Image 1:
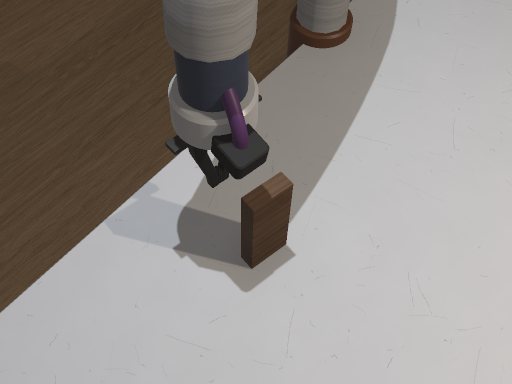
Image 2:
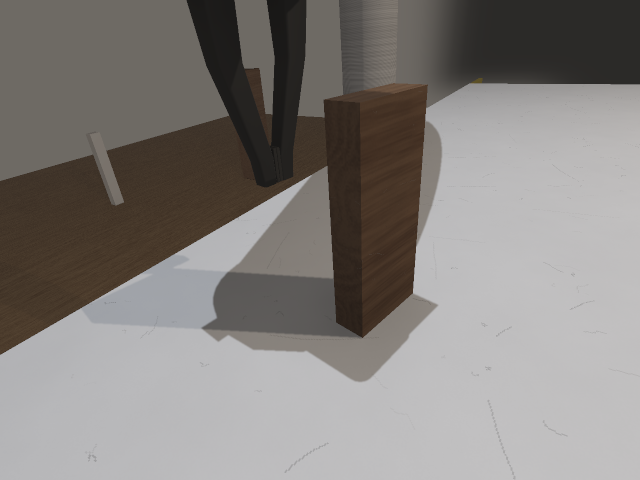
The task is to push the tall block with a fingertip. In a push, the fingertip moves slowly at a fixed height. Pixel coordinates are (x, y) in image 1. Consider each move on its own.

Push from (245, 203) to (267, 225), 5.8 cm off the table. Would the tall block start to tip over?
Yes

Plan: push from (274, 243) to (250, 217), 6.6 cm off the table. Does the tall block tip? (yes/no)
yes
